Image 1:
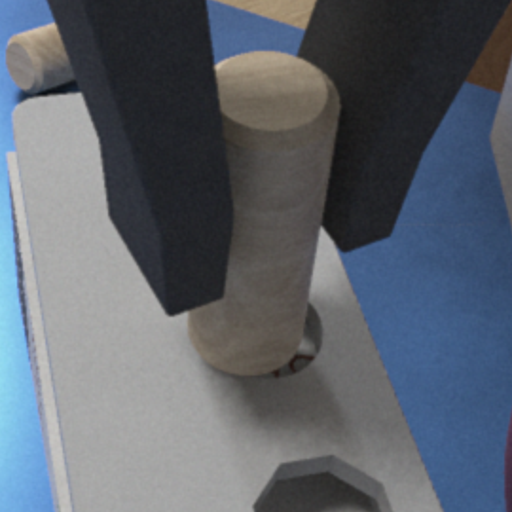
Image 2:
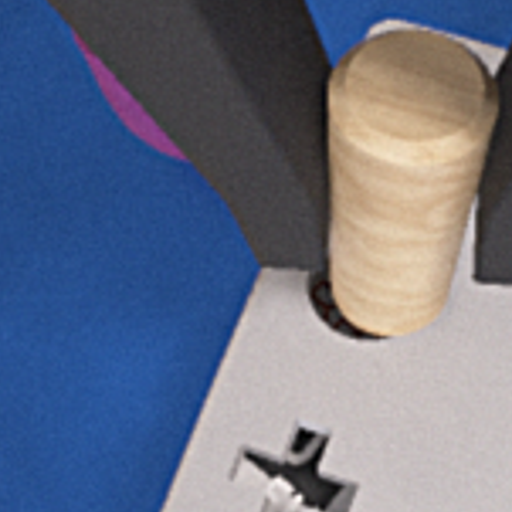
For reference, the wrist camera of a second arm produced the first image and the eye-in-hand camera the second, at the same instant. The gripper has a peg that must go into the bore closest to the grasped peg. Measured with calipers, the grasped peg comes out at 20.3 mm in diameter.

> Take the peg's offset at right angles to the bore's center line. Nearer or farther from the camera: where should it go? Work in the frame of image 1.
farther
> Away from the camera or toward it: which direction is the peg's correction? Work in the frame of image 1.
Away from the camera.
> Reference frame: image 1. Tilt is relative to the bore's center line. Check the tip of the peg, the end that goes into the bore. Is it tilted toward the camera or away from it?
Away from it
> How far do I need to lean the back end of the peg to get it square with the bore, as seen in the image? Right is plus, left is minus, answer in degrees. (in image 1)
2°
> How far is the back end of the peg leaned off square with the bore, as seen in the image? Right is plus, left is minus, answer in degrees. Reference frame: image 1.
-2°
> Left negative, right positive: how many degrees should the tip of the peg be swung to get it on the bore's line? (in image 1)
-2°
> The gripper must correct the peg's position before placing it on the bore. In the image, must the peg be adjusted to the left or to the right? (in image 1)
To the right
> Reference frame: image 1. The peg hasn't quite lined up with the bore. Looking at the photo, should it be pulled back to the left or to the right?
It should be pulled back to the right.
